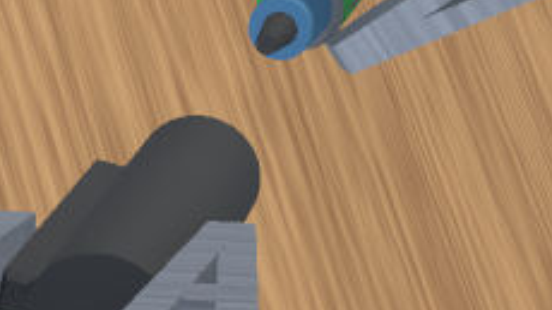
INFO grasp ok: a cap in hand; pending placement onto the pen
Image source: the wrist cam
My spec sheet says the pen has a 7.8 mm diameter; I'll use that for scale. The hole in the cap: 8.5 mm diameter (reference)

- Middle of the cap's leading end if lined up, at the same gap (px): (193, 123)

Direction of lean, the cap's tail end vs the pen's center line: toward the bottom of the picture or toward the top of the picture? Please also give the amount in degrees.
Down, 1°

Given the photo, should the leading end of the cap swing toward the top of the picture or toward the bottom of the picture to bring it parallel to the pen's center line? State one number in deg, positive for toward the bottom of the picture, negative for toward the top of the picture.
1

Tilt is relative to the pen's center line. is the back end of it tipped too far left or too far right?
right

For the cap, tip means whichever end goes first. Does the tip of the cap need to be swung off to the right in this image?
Yes.
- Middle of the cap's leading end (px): (199, 174)

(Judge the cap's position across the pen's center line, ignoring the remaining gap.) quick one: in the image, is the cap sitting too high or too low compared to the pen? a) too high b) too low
b
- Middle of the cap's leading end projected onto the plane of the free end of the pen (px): (270, 87)
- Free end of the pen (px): (265, 44)
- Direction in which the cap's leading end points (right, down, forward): [0.02, -0.18, 0.98]
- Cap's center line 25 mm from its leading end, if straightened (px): (116, 275)
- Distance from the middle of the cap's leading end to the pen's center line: 4.7 mm
